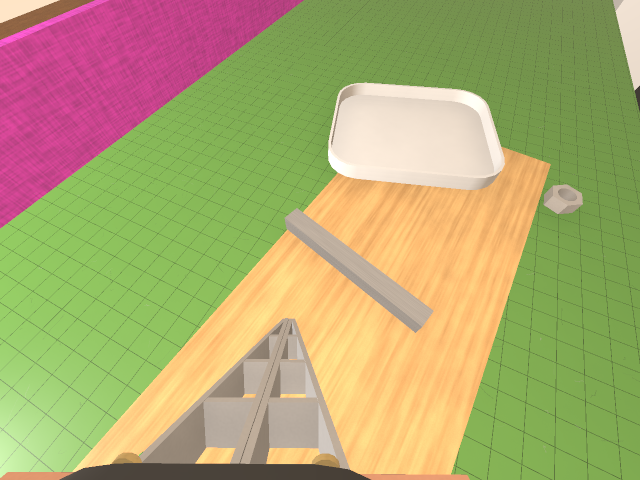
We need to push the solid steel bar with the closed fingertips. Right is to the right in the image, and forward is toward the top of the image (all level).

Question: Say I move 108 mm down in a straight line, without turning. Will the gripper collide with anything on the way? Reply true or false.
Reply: false
